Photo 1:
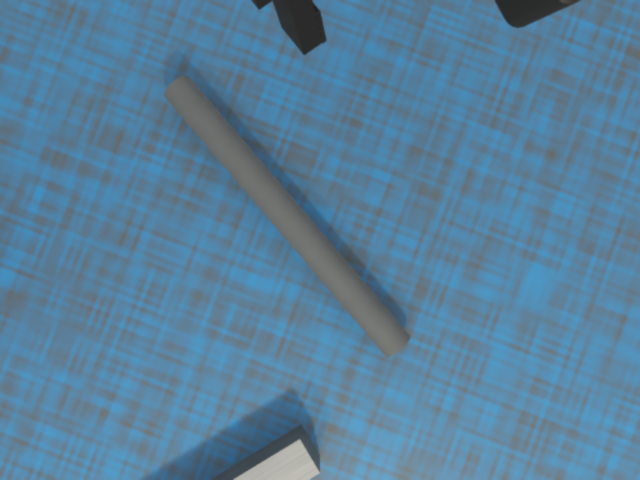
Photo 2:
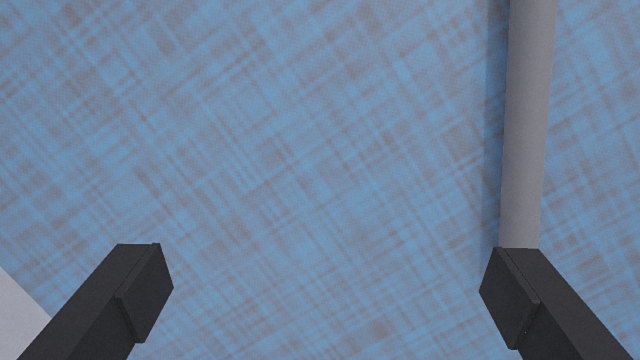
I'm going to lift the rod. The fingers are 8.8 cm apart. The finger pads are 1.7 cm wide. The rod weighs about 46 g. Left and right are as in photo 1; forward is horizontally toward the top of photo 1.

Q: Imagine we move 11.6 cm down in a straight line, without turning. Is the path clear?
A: No
